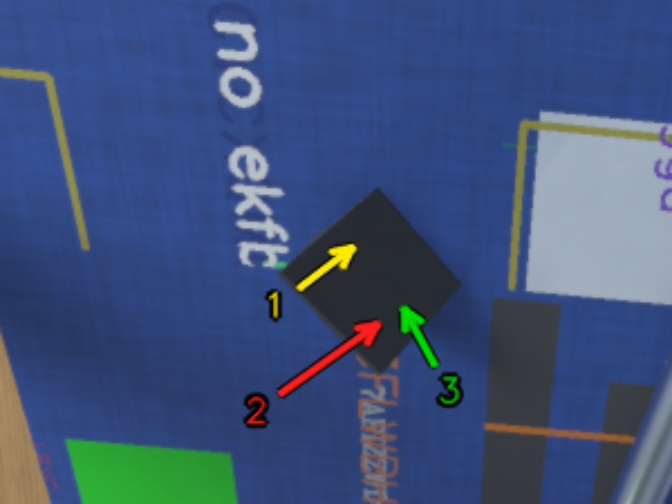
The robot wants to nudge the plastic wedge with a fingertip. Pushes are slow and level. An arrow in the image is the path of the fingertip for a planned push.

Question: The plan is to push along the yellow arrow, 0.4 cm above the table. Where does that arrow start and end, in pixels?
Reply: From (300, 287) to (351, 248)

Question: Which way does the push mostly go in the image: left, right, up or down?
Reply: right

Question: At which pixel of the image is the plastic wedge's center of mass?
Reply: (373, 279)

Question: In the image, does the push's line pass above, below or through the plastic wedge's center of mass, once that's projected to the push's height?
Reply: Above it

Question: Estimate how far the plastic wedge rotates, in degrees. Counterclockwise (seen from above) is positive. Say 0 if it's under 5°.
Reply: -38
